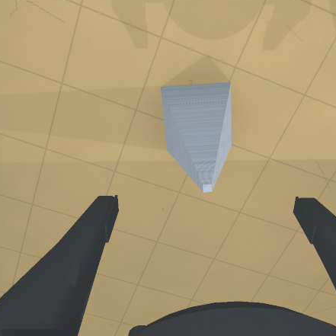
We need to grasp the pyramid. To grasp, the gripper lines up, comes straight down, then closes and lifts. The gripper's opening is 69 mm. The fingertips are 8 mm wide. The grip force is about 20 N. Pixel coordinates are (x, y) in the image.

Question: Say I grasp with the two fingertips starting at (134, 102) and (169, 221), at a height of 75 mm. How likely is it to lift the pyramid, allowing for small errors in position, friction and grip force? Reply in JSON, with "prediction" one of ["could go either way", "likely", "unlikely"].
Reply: {"prediction": "unlikely"}
